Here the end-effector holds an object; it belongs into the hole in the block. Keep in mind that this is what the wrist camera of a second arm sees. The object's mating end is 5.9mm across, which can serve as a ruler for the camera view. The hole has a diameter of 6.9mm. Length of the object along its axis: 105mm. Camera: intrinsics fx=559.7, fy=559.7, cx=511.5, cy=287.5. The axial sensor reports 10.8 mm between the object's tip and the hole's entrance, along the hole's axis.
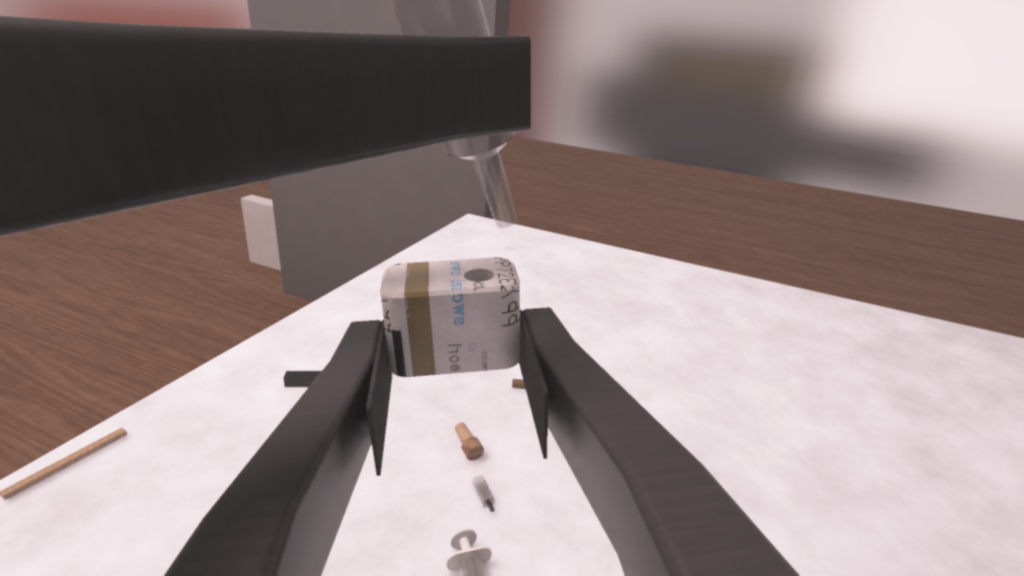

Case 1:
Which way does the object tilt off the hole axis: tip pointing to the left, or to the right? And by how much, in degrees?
right, 15 degrees
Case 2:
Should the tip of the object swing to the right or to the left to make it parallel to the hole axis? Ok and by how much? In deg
left, 15 degrees
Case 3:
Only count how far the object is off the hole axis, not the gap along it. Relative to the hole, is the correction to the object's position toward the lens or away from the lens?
Toward the lens
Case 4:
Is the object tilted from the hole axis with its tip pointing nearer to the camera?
no
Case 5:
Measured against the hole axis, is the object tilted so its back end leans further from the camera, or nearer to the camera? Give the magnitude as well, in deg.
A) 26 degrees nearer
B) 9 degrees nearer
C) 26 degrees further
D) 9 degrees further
B
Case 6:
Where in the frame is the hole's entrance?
(479, 275)
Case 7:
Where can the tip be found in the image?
(506, 222)
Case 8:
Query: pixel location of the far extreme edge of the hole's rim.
(479, 268)
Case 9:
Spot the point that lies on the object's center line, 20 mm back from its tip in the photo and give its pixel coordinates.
(479, 136)
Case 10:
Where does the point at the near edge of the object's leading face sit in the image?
(507, 227)
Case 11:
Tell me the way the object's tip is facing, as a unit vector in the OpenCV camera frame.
[0.26, 0.78, 0.57]
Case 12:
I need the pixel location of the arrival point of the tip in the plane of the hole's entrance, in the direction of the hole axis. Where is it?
(507, 267)
